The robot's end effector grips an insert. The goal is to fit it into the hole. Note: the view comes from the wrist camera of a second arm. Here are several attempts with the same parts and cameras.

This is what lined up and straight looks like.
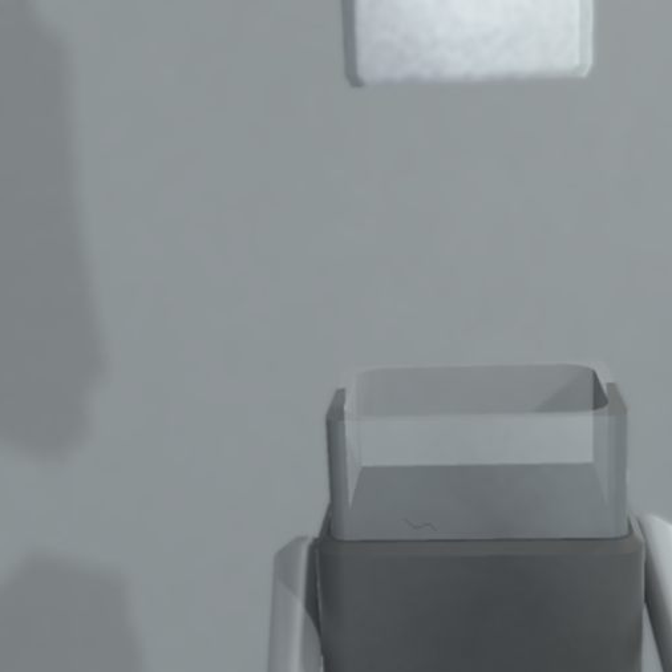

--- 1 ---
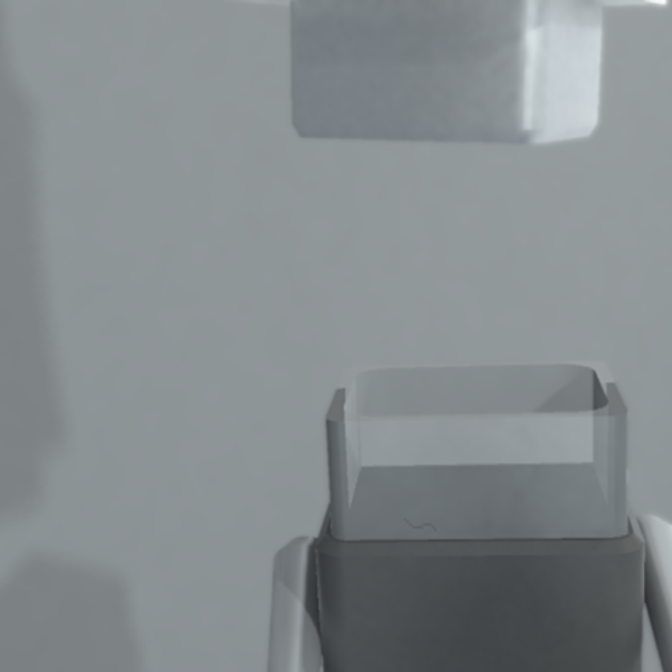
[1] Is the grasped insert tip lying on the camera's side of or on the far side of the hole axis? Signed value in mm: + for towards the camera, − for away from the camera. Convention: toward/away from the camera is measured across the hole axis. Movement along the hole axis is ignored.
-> 14.1
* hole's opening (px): (474, 388)
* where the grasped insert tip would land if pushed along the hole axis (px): (453, 432)
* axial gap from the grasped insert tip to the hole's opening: 24.1 mm

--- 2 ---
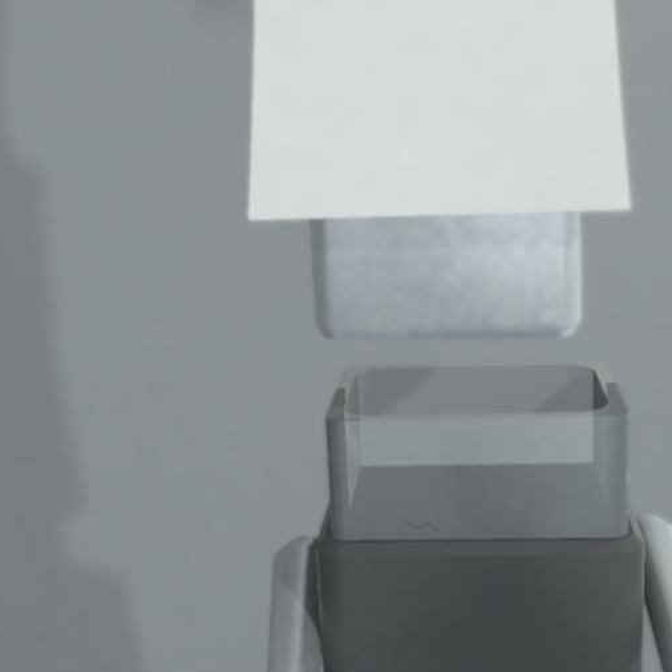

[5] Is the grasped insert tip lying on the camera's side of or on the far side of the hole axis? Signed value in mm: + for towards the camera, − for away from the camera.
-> 12.4

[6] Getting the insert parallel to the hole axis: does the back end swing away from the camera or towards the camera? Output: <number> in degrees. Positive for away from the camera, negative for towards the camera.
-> 0
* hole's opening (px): (474, 388)
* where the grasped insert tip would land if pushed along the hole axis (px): (455, 426)
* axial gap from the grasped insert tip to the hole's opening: 9.1 mm

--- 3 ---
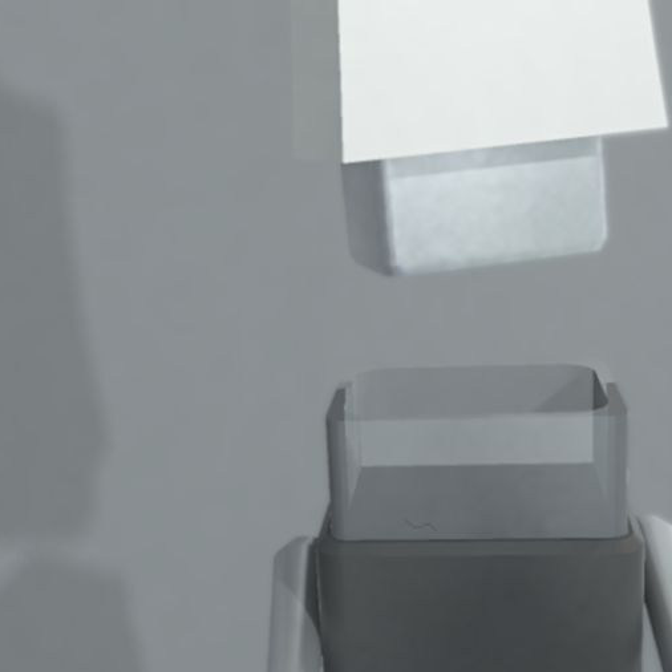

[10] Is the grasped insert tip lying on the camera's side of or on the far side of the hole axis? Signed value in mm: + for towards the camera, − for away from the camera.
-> 0.9

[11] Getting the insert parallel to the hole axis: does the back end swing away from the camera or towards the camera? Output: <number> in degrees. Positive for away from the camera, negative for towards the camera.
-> -1
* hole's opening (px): (474, 388)
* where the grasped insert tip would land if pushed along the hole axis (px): (477, 390)
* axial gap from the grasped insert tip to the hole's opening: 12.6 mm

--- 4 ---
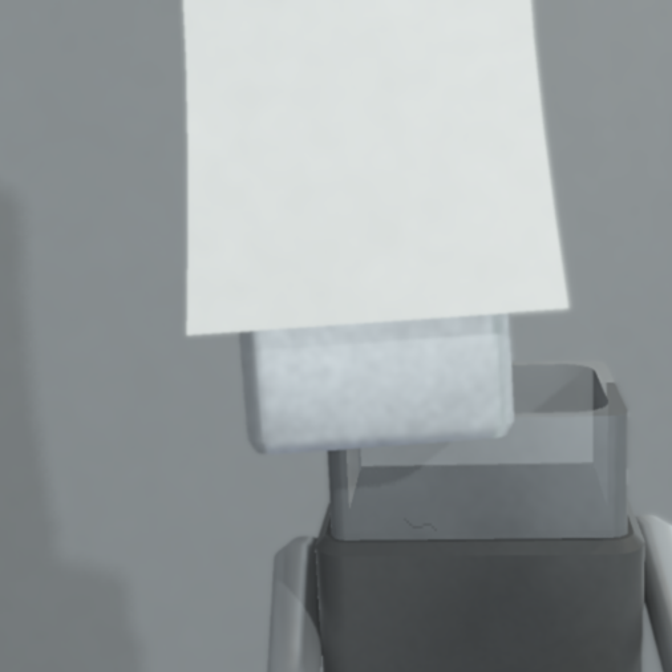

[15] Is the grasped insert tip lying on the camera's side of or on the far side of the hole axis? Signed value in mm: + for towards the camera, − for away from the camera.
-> 15.5

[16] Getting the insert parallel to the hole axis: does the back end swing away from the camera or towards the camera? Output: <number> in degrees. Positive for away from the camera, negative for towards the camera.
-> -5
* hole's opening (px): (474, 388)
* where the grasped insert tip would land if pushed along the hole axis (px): (377, 439)
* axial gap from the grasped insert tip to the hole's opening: 0.9 mm
